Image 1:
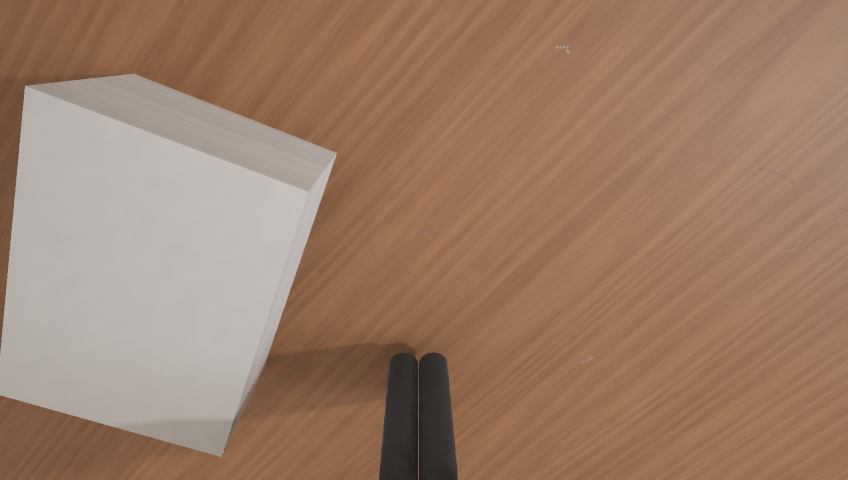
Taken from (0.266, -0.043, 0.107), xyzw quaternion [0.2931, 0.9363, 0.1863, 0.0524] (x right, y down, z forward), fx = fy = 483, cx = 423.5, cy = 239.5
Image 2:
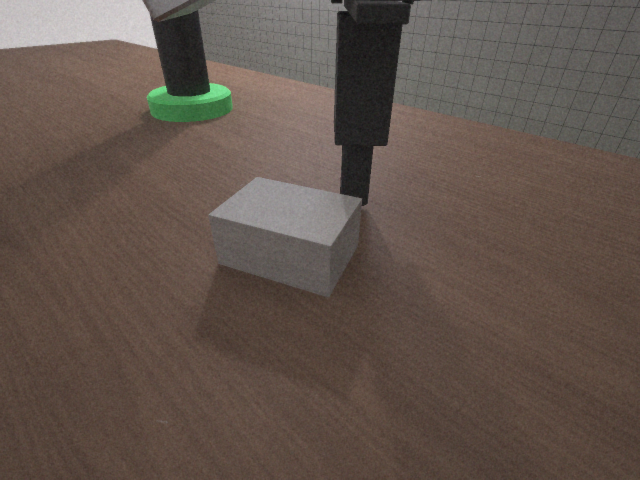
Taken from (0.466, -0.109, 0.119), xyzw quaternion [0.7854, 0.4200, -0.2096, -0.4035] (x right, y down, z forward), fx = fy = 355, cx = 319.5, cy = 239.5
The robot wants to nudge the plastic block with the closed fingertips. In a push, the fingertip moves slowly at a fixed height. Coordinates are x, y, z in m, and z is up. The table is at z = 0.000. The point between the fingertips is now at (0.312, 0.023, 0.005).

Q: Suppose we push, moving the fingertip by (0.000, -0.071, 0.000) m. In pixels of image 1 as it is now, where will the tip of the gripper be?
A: (226, 154)

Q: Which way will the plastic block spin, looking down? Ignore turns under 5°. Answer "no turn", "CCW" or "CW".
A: CCW

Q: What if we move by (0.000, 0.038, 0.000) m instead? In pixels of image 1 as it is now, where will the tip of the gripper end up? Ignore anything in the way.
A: (495, 467)

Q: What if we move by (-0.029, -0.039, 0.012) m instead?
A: (426, 217)

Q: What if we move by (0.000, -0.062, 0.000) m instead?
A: (254, 187)

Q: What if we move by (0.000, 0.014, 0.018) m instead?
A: (452, 466)

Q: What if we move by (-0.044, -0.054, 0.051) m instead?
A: (463, 153)
